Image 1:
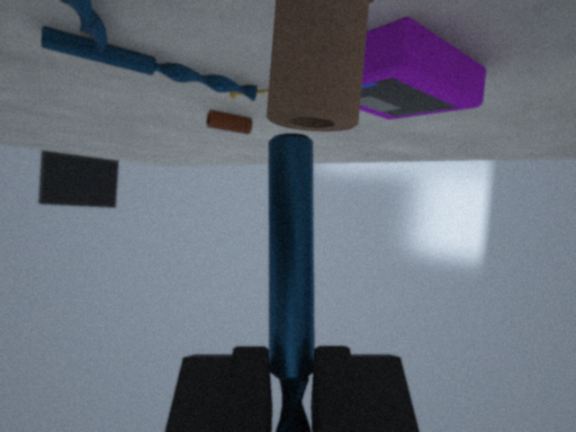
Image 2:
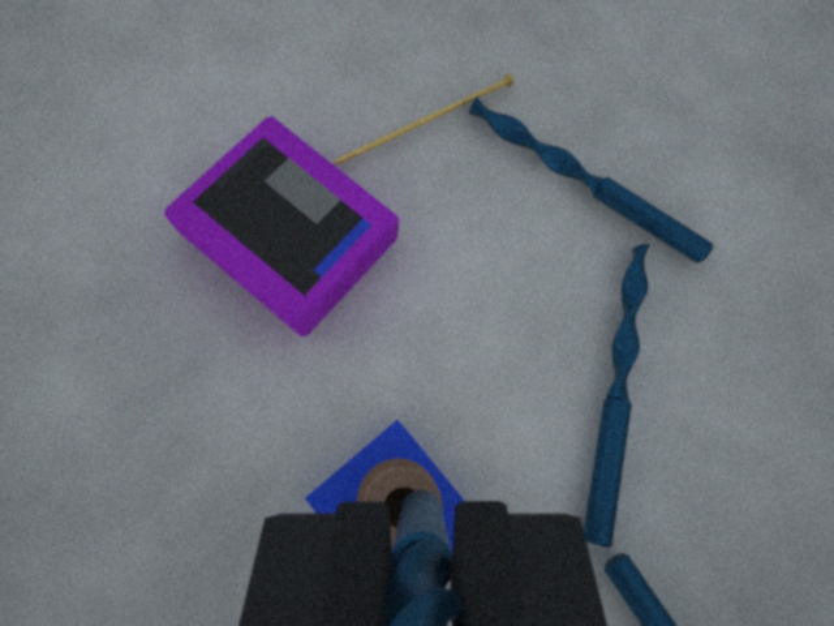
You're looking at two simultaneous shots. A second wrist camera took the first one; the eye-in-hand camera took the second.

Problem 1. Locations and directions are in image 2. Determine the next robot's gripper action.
Tilt the held part's rear end 5 degrees right and 5 degrees up in the image, pivoting on its leading end. Move the held part 3.7 mm left. Then guide it straight in.
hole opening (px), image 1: (311, 122)
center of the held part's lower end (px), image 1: (290, 137)
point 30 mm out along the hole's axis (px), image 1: (298, 281)
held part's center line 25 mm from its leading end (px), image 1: (291, 272)
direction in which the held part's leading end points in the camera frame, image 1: [0.00, -1.00, 0.05]
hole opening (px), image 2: (403, 508)
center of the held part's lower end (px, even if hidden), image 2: (421, 509)
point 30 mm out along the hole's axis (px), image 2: (413, 521)
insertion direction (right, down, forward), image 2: [-0.08, 0.27, 0.96]
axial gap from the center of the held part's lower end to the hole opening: 3.2 mm
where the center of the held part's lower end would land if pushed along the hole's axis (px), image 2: (420, 508)
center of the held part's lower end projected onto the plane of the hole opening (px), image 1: (292, 120)
